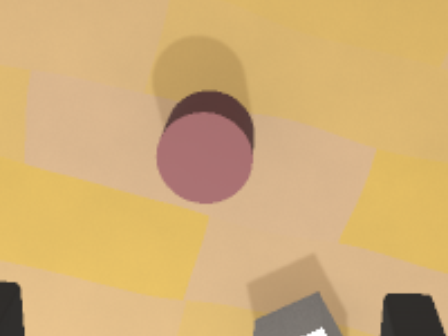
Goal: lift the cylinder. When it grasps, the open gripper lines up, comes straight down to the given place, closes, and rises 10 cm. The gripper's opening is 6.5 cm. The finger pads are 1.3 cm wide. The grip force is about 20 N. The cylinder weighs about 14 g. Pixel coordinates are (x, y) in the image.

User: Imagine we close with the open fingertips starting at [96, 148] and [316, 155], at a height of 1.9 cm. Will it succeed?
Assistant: Yes
